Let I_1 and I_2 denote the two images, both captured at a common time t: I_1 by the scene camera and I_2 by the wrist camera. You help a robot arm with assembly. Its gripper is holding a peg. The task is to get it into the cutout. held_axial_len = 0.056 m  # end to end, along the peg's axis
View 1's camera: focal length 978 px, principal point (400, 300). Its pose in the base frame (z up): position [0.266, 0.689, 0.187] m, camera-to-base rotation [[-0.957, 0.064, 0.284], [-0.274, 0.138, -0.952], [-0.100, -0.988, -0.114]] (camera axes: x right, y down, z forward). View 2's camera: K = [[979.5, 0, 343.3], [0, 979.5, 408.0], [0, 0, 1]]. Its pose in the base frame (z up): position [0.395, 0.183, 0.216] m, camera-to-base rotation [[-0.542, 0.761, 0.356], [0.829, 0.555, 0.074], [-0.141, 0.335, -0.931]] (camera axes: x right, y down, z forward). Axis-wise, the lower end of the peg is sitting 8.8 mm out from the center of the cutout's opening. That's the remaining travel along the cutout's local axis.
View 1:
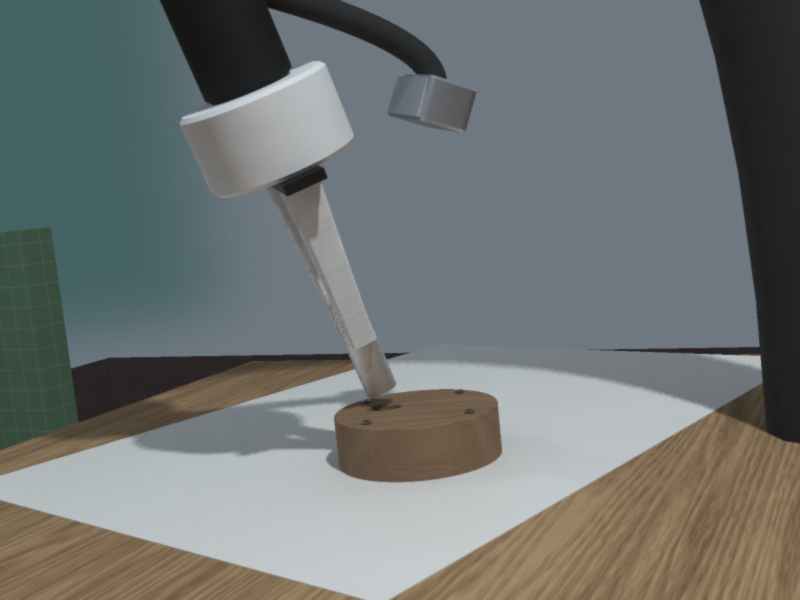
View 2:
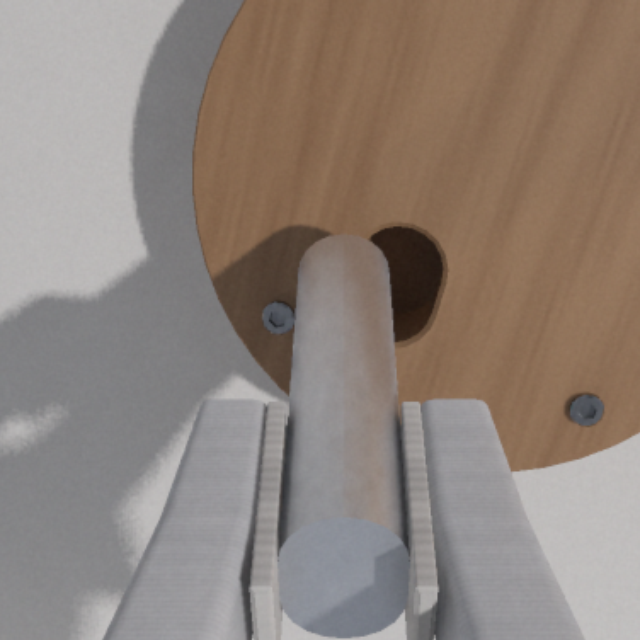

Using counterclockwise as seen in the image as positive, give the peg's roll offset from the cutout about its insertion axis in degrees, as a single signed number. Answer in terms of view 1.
14
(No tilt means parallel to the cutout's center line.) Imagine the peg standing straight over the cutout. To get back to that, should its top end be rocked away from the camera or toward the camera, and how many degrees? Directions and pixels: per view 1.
Away from the camera, 13 degrees.
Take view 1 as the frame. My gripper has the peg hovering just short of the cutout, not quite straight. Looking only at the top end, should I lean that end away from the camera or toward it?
Away from the camera.
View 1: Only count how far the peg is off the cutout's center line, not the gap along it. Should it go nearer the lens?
Yes
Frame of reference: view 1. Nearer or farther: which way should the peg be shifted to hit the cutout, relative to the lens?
Nearer
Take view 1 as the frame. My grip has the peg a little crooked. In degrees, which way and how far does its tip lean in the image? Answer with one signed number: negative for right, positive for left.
-16°
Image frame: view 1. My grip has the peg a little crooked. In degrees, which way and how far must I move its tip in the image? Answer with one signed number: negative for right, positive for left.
16°
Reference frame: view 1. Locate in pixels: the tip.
(381, 389)
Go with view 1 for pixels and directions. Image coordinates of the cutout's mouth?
(384, 407)
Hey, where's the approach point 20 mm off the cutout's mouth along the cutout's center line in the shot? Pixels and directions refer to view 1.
(380, 371)
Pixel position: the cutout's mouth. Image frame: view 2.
(394, 286)
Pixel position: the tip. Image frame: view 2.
(343, 289)
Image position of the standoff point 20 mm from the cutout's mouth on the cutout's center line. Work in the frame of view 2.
(380, 319)
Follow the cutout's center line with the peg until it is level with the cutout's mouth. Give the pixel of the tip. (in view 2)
(351, 276)
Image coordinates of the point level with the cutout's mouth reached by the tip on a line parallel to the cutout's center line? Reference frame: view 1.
(383, 404)
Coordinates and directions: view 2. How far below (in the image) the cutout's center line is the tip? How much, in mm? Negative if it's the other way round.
-1.4
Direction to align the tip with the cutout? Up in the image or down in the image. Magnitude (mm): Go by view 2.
down, 1.4 mm
